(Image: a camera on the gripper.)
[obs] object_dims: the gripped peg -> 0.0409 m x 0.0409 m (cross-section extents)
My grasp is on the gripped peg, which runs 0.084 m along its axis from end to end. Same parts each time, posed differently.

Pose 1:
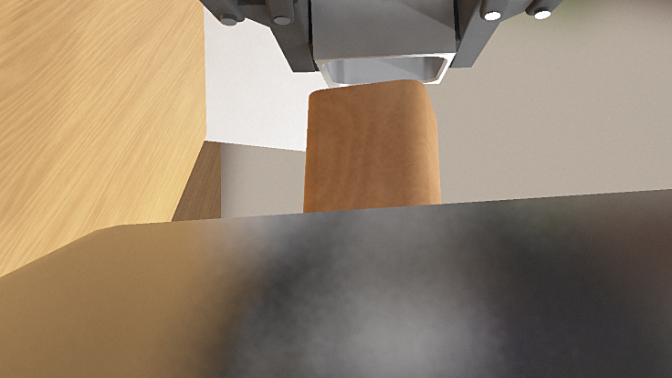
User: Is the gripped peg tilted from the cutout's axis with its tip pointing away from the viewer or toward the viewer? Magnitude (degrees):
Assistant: 17° away

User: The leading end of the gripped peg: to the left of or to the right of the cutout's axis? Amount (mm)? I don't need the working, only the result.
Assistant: 4 mm left

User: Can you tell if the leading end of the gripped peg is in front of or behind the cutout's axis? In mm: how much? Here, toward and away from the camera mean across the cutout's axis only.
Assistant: 3 mm in front

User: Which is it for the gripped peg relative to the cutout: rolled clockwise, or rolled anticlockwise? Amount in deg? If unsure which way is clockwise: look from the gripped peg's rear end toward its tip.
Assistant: 13° anticlockwise

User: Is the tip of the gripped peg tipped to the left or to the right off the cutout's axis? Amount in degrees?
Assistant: 2° right

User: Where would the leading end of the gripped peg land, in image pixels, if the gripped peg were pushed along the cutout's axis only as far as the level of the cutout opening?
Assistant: (374, 71)

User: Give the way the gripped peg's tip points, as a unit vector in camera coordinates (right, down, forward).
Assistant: [-0.02, -0.93, 0.36]

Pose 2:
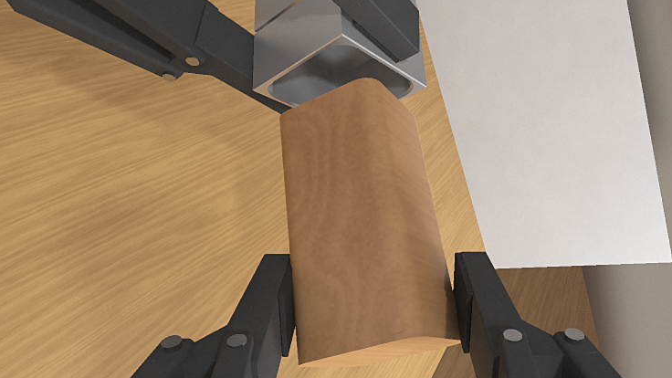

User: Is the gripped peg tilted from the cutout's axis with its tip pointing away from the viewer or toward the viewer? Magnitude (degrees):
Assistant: 3° away

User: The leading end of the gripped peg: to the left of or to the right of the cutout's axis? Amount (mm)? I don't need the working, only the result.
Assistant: 3 mm right

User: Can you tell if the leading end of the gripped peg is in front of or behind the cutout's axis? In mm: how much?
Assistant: 2 mm behind

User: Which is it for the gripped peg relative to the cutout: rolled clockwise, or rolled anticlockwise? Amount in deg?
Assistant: 13° clockwise

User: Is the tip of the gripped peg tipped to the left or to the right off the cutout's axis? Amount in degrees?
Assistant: 4° left

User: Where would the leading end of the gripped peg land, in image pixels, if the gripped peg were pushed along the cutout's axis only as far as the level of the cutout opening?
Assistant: (348, 91)

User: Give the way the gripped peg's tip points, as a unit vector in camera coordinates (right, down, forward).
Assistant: [-0.17, -0.88, 0.44]

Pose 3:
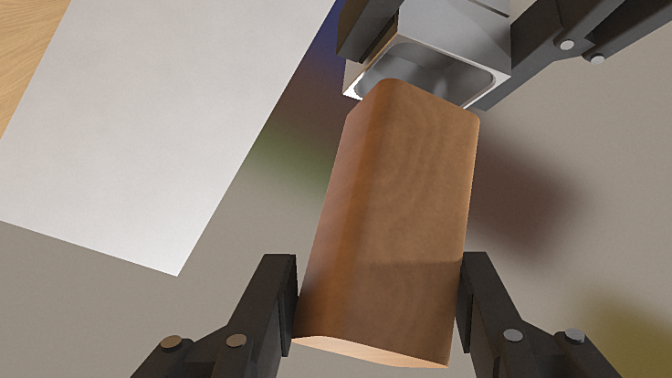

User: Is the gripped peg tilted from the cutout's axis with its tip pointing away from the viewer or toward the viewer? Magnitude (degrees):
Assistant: 3° away

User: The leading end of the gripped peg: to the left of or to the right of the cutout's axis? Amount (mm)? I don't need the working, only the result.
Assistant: 4 mm left

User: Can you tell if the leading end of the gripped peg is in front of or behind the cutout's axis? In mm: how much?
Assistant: 3 mm behind

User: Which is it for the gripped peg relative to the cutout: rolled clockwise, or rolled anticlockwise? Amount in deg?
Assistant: 1° anticlockwise

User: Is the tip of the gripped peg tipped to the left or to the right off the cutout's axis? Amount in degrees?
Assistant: 6° right

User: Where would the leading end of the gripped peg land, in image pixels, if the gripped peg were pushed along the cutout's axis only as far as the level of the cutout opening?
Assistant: (412, 90)

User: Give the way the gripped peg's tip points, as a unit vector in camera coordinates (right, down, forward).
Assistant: [0.18, -0.88, 0.44]

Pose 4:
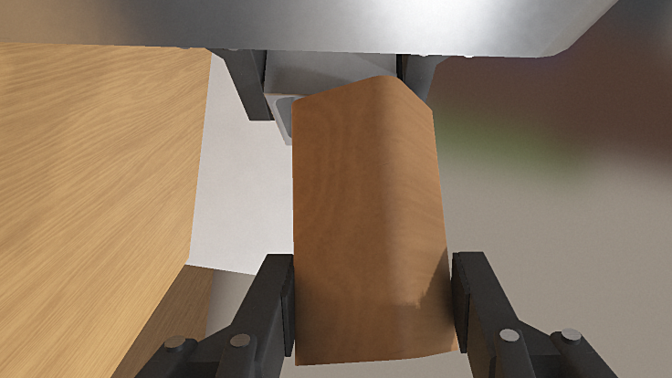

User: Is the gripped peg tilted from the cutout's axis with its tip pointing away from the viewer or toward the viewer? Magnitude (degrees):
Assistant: 2° toward

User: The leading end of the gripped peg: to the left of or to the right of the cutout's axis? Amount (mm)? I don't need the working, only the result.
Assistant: 11 mm right

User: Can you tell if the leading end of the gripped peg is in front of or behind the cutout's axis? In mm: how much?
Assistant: 19 mm in front

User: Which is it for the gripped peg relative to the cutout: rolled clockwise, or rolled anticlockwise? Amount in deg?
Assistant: 27° anticlockwise

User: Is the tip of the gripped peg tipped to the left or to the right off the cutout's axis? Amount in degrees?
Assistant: 4° left

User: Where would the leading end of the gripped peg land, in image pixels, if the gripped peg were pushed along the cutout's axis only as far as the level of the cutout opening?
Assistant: (364, 101)

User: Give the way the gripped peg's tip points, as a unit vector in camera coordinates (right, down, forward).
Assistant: [-0.08, -0.94, 0.32]

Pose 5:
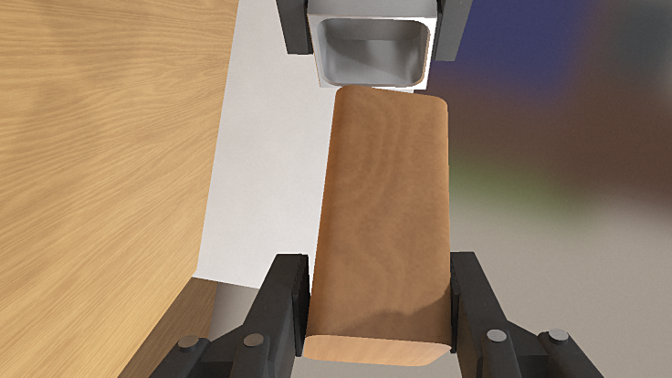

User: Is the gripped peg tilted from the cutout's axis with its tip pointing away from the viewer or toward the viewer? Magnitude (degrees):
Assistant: 5° away

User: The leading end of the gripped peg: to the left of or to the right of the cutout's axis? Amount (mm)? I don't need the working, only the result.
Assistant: 5 mm right

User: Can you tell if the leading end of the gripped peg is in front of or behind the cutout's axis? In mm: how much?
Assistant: 4 mm behind

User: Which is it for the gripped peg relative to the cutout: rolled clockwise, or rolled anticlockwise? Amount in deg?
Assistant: 8° clockwise

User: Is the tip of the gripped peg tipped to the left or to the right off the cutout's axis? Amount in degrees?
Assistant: 3° right

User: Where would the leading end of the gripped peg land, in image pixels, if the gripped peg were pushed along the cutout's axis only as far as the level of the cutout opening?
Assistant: (386, 62)

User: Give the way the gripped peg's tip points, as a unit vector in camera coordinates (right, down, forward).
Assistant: [0.04, -0.86, 0.51]

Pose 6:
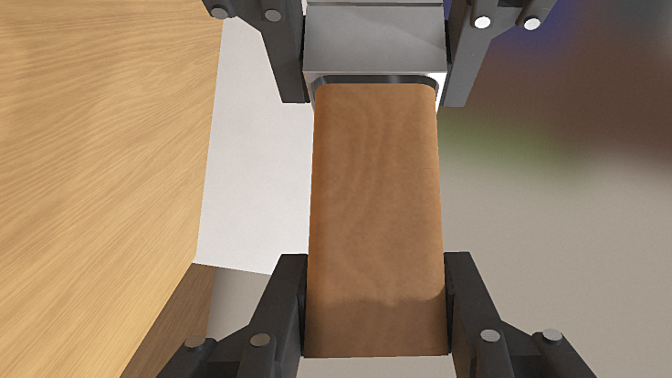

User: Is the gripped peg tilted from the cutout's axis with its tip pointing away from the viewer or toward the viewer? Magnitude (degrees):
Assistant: 0°

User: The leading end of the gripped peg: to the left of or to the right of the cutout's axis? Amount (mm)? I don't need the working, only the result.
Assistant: 0 mm

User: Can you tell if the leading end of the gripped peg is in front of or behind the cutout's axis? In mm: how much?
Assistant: 0 mm

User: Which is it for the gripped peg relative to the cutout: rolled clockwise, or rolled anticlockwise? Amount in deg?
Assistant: 0°

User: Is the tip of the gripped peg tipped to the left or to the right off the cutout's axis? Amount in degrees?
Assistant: 0°

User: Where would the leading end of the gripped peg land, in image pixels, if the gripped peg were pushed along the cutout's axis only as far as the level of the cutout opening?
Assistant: (375, 105)

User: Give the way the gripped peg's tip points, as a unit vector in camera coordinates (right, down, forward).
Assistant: [-0.02, -0.93, 0.36]

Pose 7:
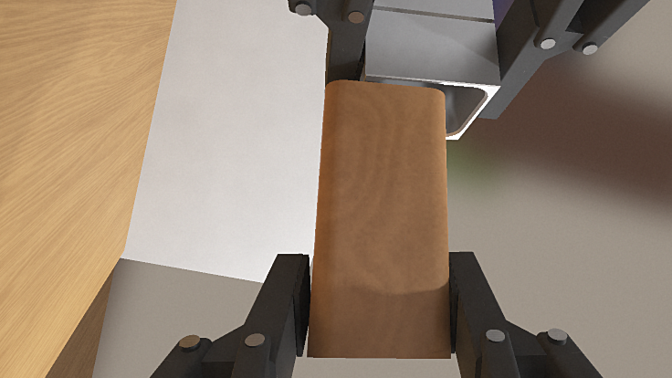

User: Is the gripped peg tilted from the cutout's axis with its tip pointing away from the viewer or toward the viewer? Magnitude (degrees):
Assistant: 1° toward

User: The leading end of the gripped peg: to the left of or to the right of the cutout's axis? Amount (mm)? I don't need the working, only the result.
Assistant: 14 mm left

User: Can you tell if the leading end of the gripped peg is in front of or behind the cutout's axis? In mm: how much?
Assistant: 5 mm in front

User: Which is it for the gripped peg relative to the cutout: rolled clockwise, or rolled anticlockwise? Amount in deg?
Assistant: 2° anticlockwise

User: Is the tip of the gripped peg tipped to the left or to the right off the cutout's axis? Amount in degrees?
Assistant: 2° right

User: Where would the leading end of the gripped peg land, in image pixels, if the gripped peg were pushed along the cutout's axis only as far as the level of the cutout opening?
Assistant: (380, 106)

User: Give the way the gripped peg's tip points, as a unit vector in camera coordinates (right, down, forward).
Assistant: [0.01, -0.94, 0.35]

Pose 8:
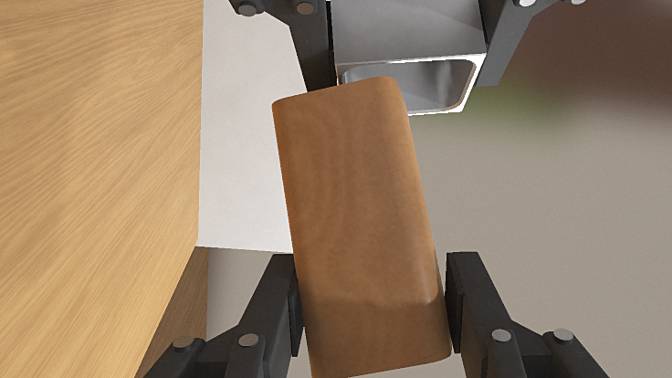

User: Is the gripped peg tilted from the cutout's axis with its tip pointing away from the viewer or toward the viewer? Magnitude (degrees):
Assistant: 5° toward

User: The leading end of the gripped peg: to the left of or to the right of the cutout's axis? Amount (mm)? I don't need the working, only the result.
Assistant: 22 mm left

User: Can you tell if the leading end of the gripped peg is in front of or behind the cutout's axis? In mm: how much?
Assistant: 0 mm

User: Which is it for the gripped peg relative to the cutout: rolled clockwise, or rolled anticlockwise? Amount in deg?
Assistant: 11° anticlockwise

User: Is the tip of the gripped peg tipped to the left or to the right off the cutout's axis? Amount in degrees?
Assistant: 5° left

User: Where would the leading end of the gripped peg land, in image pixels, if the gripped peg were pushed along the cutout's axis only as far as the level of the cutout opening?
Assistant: (342, 96)

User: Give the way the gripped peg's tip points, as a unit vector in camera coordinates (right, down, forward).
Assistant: [-0.19, -0.96, 0.19]
